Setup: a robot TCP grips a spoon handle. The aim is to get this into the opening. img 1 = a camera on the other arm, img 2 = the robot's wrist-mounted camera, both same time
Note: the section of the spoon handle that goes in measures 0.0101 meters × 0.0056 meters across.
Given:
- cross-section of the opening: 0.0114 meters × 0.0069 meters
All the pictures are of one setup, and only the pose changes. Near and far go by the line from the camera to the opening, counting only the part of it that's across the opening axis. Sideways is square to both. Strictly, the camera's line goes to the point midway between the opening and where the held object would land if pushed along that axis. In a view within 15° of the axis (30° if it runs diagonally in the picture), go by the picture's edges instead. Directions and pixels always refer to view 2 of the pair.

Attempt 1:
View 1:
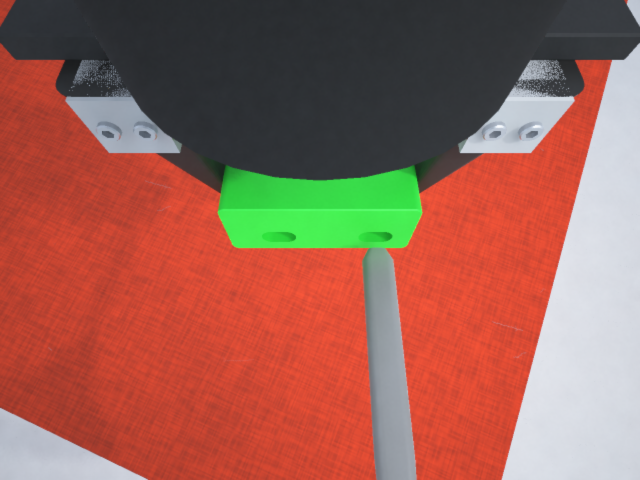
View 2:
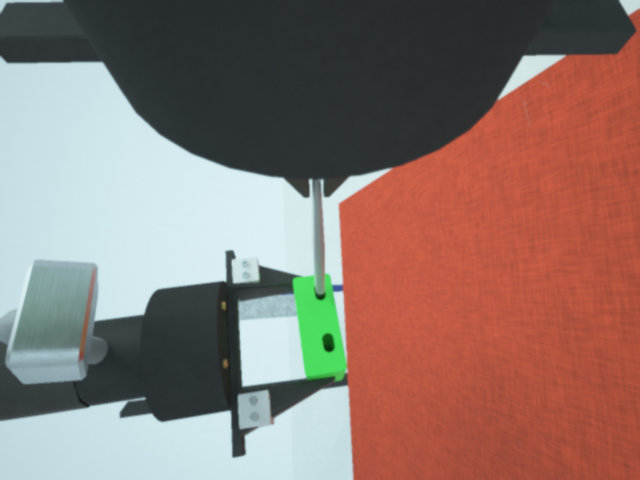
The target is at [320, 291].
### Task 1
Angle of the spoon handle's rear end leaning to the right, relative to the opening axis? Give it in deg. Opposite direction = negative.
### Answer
0
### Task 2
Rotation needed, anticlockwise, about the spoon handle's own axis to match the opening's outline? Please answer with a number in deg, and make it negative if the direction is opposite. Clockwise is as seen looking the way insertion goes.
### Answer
0
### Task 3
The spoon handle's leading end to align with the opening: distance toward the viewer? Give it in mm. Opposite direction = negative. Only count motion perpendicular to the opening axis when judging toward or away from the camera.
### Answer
0
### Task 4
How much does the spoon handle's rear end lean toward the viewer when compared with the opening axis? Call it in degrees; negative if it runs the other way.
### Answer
0

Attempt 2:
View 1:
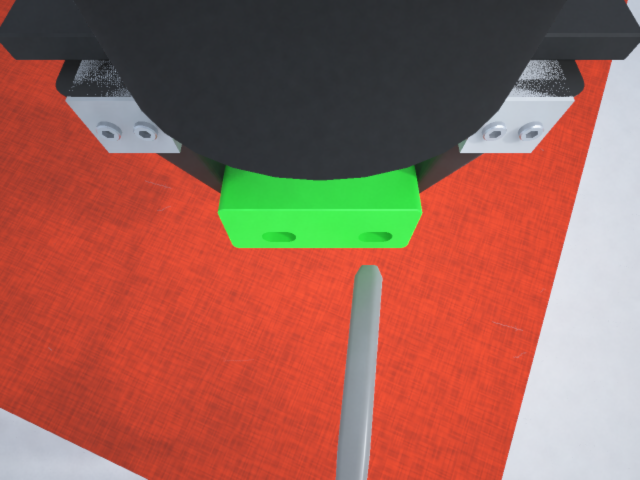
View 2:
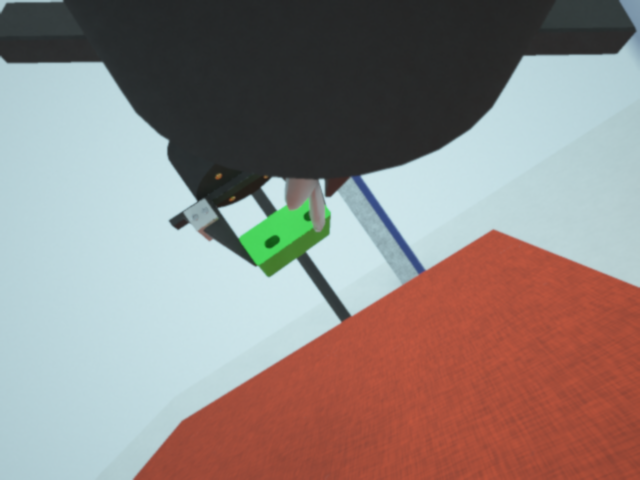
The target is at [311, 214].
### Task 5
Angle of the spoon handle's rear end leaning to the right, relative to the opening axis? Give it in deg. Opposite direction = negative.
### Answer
-1
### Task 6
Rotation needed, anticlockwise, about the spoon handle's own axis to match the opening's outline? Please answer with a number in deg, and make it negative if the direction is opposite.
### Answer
-29
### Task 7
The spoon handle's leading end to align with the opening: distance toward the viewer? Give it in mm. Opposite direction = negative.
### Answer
-10
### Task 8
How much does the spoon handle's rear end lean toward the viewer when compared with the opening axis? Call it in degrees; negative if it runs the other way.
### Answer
12

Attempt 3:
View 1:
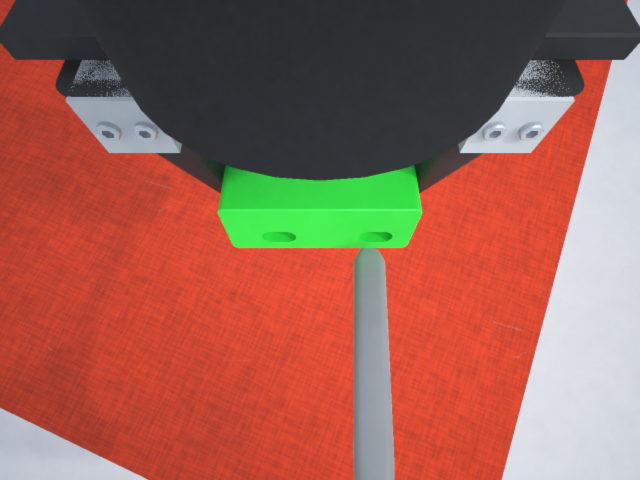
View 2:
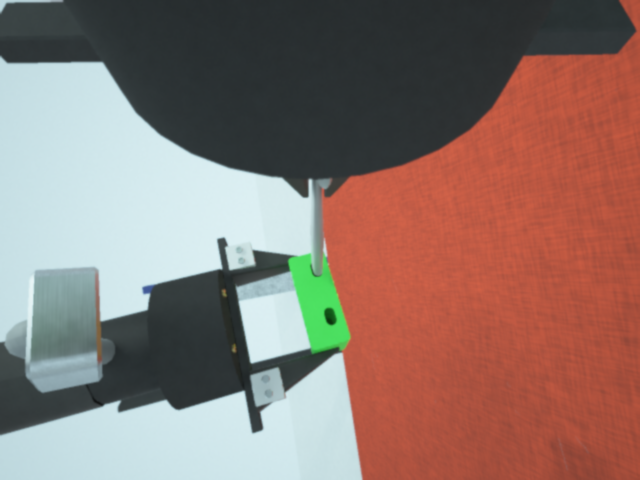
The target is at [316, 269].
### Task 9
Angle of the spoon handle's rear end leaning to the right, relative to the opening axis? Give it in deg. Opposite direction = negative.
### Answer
0
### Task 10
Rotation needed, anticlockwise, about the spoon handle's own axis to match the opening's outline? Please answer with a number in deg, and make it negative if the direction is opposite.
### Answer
0
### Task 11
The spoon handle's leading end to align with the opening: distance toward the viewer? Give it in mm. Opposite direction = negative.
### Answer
-2
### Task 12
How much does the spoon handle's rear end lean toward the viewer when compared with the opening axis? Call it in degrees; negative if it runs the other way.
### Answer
3

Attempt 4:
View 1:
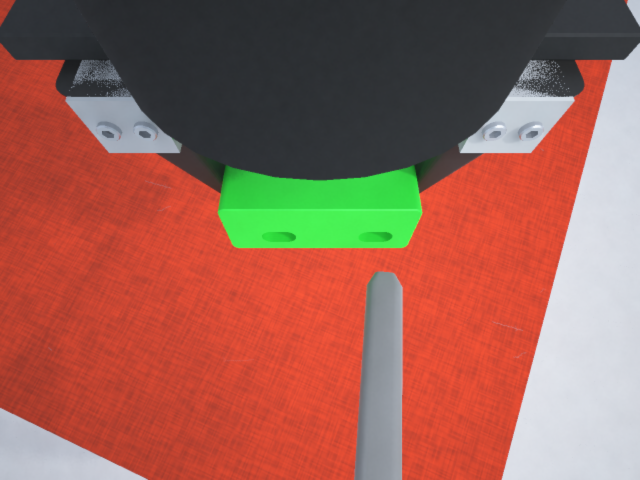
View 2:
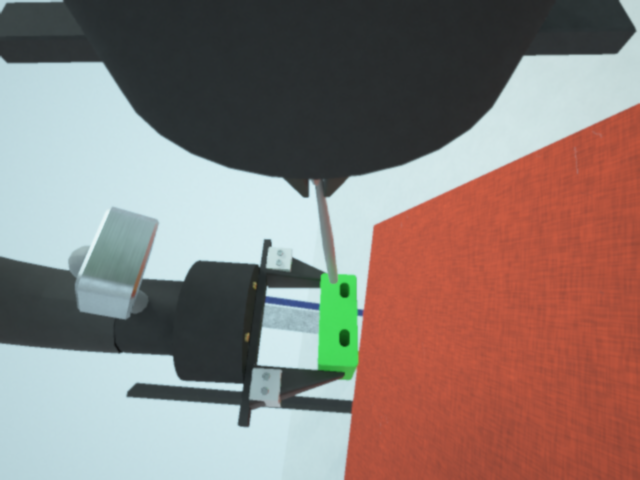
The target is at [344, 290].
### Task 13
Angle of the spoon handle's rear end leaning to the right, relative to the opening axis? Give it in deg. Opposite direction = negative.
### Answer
-4
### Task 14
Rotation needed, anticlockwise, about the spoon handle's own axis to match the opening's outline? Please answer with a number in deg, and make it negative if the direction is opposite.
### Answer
-3
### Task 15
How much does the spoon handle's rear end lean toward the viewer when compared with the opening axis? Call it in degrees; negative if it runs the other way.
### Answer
8

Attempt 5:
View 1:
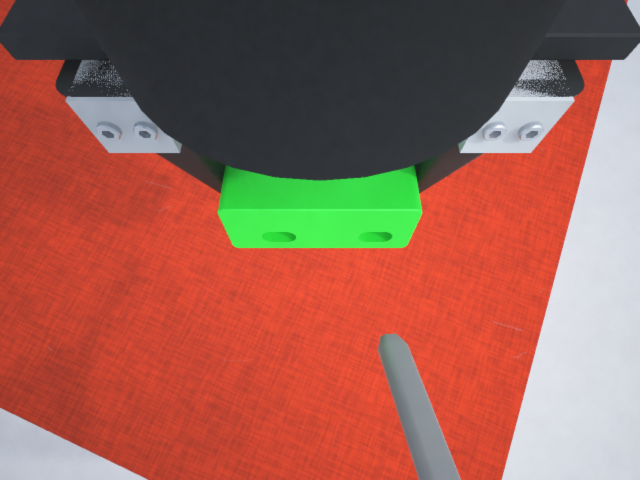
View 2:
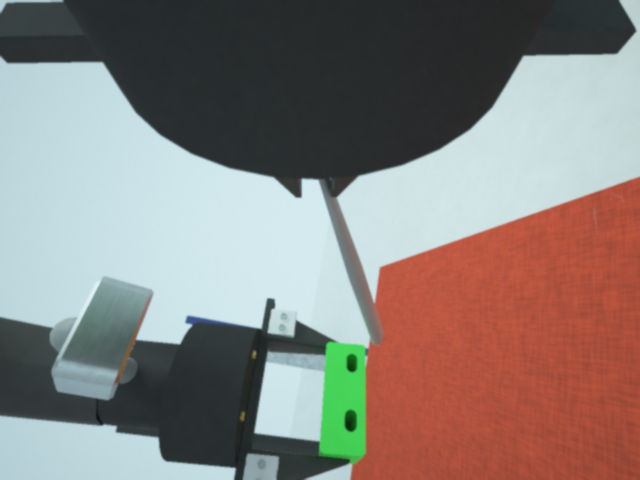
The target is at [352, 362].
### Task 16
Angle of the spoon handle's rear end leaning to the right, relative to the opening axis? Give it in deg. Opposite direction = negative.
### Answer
-21
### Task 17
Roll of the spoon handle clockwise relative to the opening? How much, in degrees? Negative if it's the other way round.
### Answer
13
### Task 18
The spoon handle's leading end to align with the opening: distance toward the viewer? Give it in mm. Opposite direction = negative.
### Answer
7
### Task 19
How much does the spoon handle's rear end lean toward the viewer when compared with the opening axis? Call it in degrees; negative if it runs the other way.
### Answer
-4

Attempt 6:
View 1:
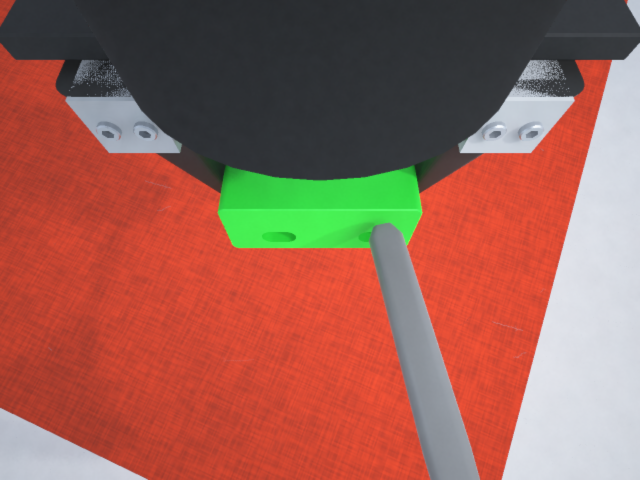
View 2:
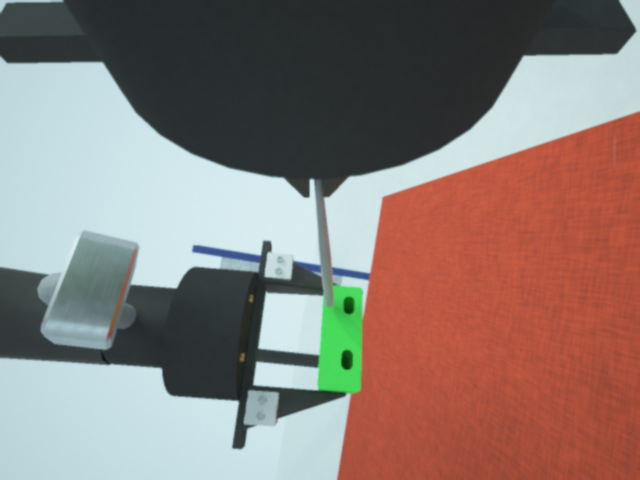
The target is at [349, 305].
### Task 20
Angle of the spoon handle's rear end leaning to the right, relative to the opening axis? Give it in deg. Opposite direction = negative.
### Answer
-3
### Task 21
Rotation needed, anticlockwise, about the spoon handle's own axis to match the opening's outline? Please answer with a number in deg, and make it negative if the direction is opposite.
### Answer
-9
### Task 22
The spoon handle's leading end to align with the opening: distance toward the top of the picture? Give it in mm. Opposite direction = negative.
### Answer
-1
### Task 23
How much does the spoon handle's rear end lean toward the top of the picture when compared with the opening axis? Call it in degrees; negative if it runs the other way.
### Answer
8
